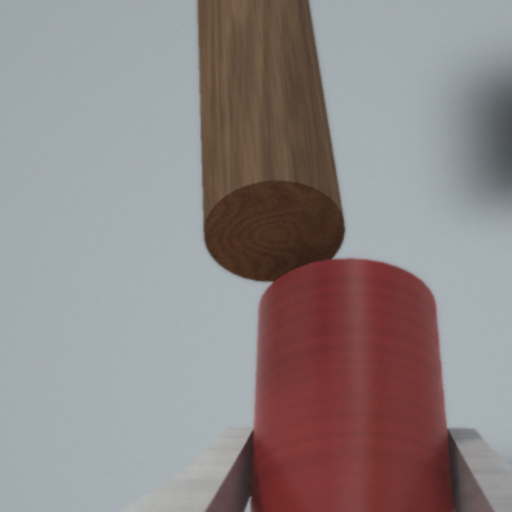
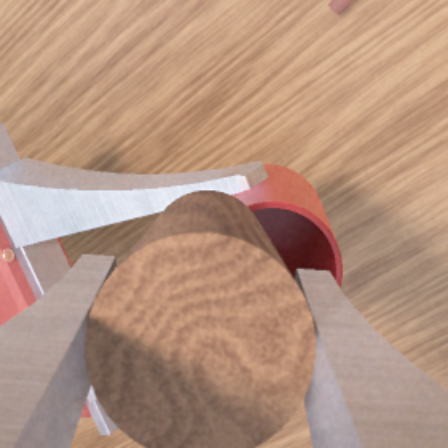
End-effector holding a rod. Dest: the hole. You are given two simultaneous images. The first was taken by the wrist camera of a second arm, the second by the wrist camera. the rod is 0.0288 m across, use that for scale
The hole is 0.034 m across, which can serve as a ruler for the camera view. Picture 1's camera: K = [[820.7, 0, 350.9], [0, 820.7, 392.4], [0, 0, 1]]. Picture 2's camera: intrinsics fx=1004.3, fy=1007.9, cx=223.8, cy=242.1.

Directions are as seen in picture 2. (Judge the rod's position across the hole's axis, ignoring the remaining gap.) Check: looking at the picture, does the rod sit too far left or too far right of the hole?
Too far left
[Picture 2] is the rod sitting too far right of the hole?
no
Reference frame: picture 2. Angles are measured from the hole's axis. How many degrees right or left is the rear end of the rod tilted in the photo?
2° right.
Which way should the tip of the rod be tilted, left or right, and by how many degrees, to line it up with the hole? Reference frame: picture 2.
Right, 2 degrees
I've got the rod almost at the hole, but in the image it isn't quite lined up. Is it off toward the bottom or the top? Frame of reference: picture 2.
top
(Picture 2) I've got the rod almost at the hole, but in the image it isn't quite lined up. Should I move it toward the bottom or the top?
bottom
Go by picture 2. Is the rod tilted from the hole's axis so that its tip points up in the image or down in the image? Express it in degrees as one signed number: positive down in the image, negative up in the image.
7
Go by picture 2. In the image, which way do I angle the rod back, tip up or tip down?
Tip up
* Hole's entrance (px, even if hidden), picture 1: [347, 312]
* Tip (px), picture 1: [275, 234]
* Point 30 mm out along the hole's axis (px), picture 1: [344, 204]
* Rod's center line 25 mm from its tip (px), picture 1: [267, 153]
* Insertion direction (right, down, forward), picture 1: [0.02, 0.87, -0.49]
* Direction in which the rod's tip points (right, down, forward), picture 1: [0.12, 0.83, -0.55]
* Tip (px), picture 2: [207, 247]
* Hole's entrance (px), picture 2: [272, 271]
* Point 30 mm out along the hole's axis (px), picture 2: [274, 301]
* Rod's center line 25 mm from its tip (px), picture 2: [206, 258]
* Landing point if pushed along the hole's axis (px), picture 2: [209, 238]
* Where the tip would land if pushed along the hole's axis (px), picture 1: [273, 279]
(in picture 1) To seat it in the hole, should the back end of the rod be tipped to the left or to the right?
right
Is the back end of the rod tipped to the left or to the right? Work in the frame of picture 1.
left
